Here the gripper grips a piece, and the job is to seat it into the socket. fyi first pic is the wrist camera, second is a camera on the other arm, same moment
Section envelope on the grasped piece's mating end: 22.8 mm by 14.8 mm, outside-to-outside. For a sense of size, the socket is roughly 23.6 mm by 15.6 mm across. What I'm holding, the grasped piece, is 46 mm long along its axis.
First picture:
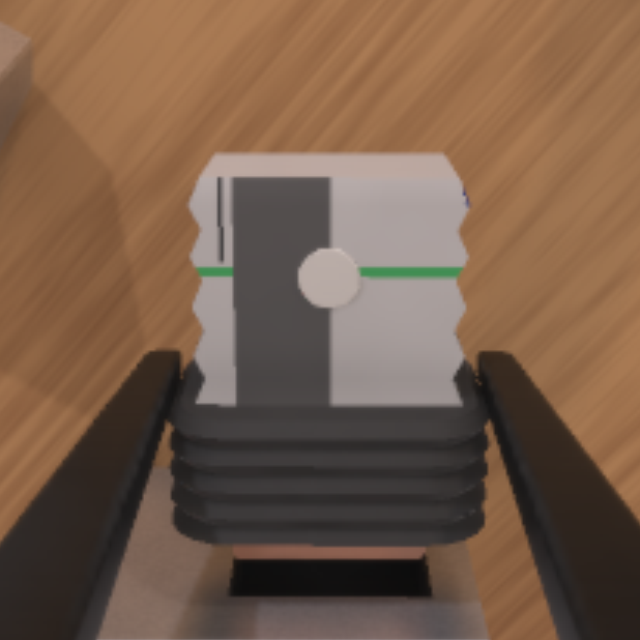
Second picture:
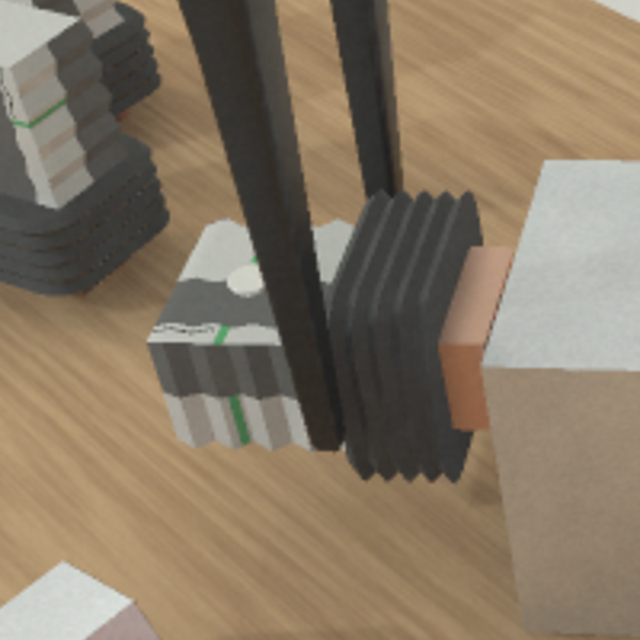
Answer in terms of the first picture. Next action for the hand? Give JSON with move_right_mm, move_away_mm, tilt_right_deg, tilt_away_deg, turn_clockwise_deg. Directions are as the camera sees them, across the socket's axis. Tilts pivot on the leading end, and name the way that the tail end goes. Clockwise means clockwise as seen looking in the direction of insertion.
{"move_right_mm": 0.2, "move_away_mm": 0.1, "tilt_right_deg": 0, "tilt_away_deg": 0, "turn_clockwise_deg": 0}

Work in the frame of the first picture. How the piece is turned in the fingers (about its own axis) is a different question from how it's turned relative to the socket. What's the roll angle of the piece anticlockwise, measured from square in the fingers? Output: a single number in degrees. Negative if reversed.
0
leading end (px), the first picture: (328, 531)
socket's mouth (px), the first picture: (330, 562)
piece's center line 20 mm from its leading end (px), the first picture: (329, 380)
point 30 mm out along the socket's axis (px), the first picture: (331, 335)
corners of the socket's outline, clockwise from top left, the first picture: (241, 533), (419, 534), (429, 595), (231, 594)
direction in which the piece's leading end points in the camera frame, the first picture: [0.00, 0.96, 0.29]
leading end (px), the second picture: (505, 337)
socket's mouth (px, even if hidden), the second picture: (536, 337)
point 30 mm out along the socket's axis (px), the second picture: (329, 332)
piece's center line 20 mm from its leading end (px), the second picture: (367, 334)
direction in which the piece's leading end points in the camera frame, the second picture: [0.99, 0.04, -0.14]
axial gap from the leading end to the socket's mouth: 4.4 mm
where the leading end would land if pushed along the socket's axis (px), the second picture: (536, 338)
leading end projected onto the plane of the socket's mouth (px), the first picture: (328, 563)

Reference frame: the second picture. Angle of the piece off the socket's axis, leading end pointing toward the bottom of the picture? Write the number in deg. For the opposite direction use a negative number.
0
